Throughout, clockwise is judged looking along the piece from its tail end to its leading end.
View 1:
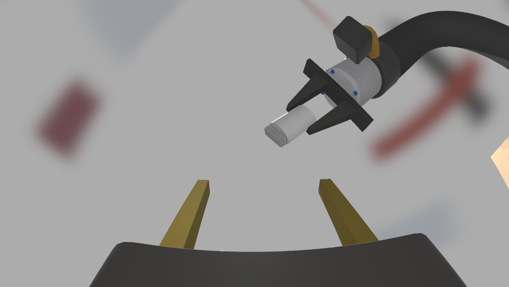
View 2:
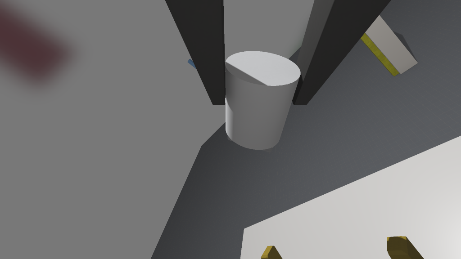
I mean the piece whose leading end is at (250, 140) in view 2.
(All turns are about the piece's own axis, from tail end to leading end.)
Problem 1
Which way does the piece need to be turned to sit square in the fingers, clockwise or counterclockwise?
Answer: Counterclockwise
